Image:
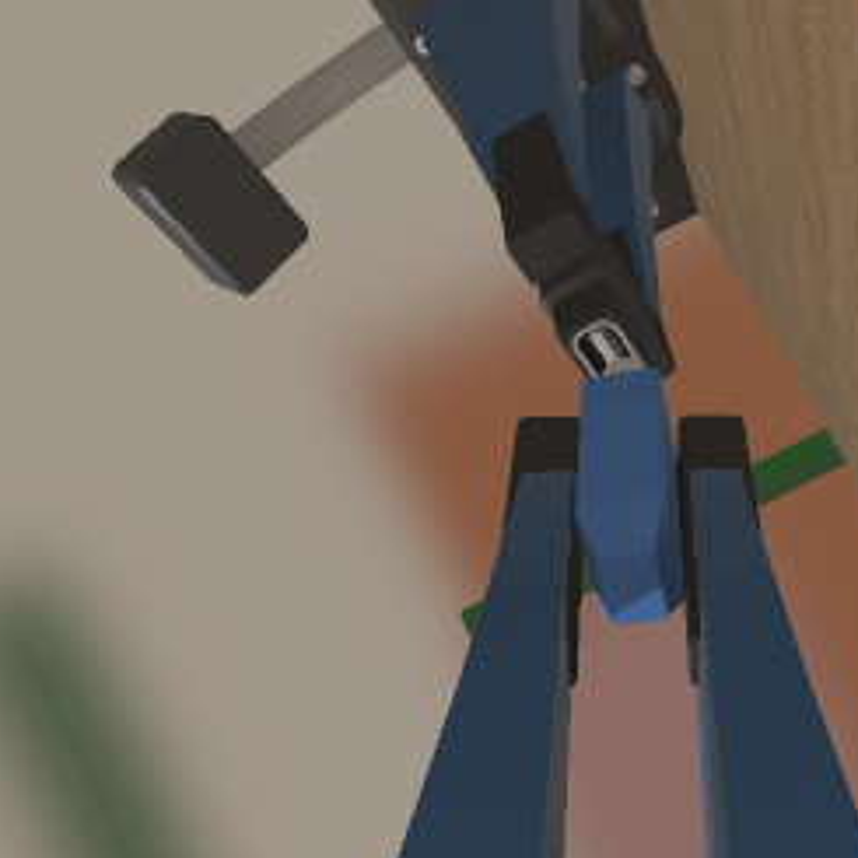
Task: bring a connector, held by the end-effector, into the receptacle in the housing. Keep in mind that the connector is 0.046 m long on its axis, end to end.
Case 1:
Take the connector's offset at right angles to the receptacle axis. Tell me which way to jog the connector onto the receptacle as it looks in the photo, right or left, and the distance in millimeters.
Left, 1.8 millimeters
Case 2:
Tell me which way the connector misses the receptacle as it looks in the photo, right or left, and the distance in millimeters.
Right, 1.8 millimeters
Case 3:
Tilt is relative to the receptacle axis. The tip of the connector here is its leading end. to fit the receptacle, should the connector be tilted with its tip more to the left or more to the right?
left
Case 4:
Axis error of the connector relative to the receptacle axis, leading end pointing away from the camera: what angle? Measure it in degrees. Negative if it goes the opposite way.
7
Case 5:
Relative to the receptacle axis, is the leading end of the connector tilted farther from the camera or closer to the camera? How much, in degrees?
farther, 7°
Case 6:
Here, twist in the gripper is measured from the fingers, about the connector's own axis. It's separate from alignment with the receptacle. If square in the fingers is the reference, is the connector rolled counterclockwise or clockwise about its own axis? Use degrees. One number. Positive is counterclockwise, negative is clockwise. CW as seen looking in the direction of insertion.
10
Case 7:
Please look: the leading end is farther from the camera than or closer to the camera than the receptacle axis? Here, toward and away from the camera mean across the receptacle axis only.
farther
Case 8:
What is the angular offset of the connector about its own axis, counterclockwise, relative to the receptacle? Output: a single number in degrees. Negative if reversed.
-18
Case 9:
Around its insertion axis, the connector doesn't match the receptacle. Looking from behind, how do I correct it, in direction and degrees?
Counter-clockwise by 18°
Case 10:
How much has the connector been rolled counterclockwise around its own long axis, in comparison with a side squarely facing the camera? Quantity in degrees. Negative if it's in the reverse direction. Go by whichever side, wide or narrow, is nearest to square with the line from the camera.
10
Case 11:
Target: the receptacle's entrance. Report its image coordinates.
(609, 358)
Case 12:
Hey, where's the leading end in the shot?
(630, 392)
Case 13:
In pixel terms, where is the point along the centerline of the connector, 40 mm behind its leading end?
(632, 560)
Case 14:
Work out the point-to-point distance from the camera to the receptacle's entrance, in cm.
18.3 cm
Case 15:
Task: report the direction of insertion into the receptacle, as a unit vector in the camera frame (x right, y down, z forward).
[-0.16, -0.64, 0.75]
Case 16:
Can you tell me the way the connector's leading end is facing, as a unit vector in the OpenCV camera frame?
[-0.01, -0.58, 0.82]
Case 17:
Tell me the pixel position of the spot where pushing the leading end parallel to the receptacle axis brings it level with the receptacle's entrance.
(621, 361)
